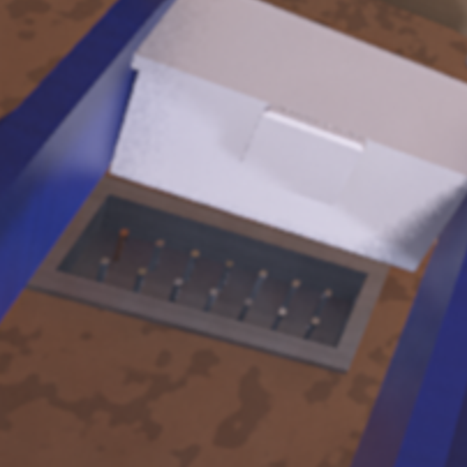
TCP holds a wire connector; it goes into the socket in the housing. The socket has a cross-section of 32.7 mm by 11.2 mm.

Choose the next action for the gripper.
Shift the wire connector 3.1 mm left and 1.2 mm away from the camera. Then push it straight in.
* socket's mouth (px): (224, 272)
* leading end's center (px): (290, 186)
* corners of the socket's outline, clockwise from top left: (108, 193), (368, 273), (336, 348), (54, 270)
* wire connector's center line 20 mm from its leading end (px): (338, 86)
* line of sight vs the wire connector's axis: 32°
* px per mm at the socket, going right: 8.7
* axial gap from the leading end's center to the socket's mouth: 24.3 mm
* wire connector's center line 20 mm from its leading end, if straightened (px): (334, 85)
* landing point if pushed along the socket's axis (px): (246, 286)
